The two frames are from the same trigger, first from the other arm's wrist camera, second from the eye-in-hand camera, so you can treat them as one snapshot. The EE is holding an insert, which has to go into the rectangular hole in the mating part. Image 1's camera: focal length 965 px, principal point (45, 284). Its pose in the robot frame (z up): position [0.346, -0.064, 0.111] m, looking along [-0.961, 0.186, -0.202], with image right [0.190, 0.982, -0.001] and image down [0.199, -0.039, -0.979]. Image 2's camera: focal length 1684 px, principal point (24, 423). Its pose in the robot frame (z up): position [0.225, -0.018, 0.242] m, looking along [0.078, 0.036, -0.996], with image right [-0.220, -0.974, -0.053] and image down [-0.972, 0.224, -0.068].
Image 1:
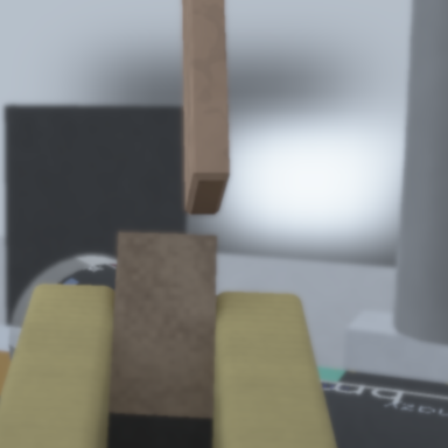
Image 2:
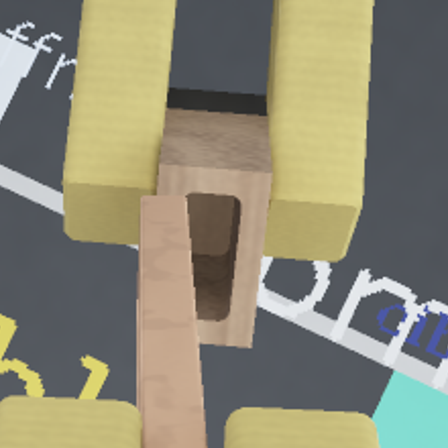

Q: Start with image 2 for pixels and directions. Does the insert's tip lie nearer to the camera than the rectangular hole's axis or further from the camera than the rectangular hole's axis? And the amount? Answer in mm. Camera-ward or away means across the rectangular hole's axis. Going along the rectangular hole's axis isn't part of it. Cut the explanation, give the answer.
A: nearer, 2.6 mm
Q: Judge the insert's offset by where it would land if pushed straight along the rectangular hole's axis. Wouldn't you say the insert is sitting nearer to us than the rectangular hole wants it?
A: Yes
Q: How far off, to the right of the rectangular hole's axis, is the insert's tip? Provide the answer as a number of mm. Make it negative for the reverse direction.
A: -3.9
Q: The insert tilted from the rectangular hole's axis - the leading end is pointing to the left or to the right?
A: left
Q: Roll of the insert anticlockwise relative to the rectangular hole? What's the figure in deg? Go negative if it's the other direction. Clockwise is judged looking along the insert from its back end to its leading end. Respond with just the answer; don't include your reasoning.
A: 3
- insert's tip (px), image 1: (206, 198)
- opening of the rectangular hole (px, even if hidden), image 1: (166, 261)
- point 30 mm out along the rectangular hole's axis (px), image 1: (175, 20)
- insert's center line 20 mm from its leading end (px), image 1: (203, 35)
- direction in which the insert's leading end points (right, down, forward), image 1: [-0.03, 0.95, -0.31]
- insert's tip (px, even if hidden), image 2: (161, 252)
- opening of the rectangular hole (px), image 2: (206, 257)
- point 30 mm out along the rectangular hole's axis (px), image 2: (202, 399)
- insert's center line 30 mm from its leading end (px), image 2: (166, 401)
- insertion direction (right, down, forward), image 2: [0.11, -0.43, 0.90]
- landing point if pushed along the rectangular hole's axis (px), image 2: (163, 228)
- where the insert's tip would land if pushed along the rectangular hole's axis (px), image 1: (205, 254)
